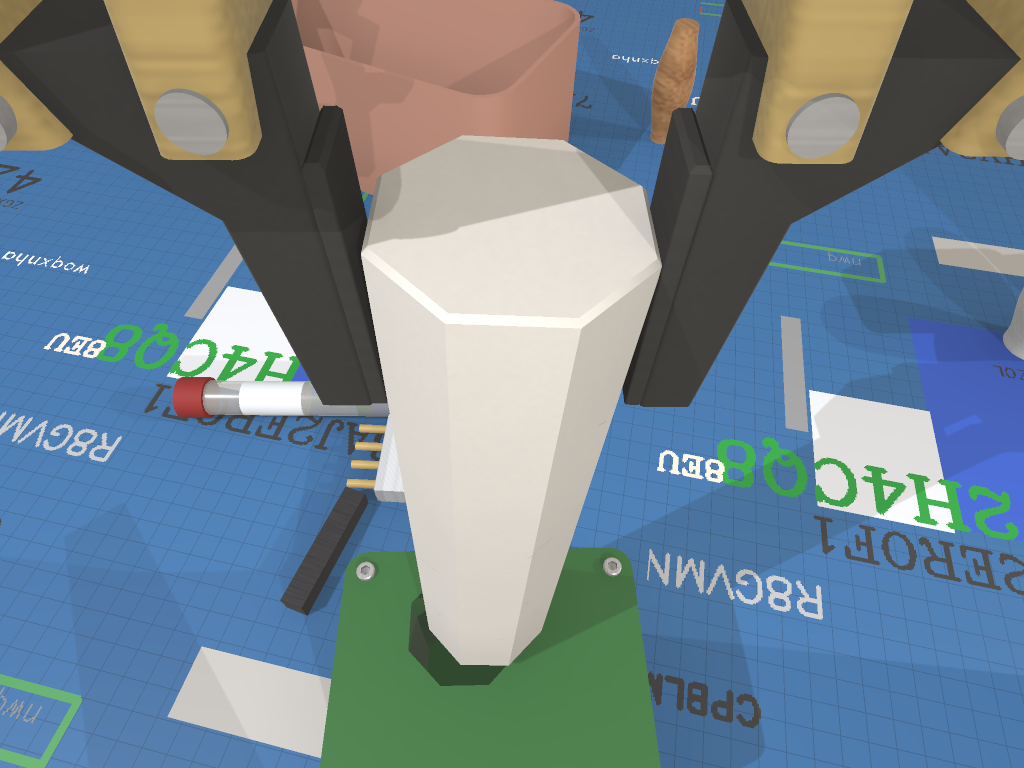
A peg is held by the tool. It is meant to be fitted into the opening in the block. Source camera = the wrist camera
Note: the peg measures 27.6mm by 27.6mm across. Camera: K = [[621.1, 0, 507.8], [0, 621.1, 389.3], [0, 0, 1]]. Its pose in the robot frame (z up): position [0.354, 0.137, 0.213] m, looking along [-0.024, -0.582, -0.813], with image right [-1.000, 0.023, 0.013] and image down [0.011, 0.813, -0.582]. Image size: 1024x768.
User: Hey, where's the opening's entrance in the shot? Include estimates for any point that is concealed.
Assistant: (465,624)
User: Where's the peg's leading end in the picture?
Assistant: (486,607)
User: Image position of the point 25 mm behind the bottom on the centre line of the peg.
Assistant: (488,571)
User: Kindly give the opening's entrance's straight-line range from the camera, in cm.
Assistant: 16.8 cm
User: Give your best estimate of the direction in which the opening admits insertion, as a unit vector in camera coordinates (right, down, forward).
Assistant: [-0.01, 0.58, 0.81]
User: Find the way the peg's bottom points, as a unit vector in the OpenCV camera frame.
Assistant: [-0.05, 0.59, 0.80]
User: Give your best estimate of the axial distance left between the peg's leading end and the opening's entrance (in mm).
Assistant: 3
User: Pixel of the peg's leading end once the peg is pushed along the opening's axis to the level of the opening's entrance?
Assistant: (486,610)
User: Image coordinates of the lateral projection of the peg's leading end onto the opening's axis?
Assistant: (465,622)
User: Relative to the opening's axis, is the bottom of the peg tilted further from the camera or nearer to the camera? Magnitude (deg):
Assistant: 1 deg nearer
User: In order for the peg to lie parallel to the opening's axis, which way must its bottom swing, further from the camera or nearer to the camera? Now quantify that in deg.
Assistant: 1 deg further
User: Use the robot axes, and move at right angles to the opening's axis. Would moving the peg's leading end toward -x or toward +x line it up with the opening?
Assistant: +x
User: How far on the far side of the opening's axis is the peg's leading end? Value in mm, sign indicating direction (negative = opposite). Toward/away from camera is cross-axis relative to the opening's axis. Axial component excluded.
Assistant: 3
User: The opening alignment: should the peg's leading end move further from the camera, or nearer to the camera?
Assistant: nearer
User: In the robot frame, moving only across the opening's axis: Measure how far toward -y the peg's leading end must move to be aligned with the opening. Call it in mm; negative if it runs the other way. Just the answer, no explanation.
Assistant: -3
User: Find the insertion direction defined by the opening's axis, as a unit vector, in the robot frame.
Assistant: [0.00, 0.00, -1.00]
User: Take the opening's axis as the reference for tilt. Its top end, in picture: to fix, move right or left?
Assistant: left
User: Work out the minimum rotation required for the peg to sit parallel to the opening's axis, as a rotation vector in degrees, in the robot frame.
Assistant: [-1, 2, 0]
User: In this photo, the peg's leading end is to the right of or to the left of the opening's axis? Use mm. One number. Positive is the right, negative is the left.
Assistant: 6
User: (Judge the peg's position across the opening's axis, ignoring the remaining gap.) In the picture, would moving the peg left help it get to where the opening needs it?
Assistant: Yes
